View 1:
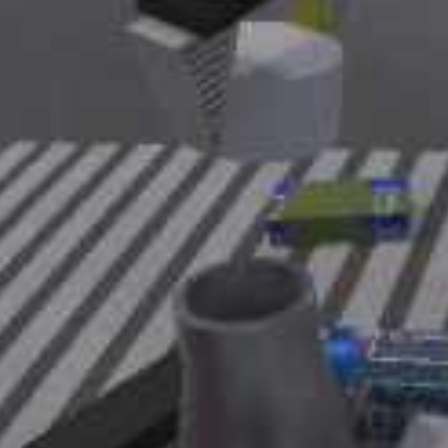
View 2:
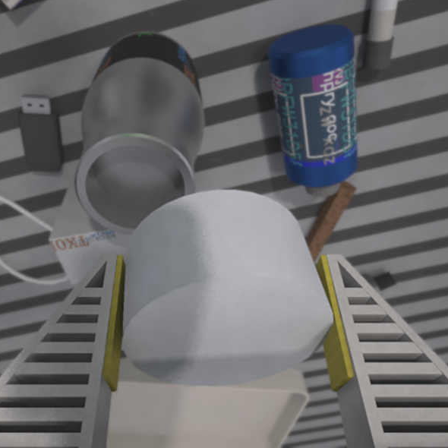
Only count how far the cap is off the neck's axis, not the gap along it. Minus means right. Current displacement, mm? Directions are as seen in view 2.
-22.4 mm
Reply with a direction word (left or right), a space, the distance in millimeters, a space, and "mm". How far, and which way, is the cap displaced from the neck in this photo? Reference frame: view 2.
right 22.4 mm
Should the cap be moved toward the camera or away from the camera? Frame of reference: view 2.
away from the camera
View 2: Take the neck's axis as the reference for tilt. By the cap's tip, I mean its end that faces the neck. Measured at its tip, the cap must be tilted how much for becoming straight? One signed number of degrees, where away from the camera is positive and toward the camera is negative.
+8°
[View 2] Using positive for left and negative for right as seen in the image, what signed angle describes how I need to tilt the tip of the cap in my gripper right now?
-3°
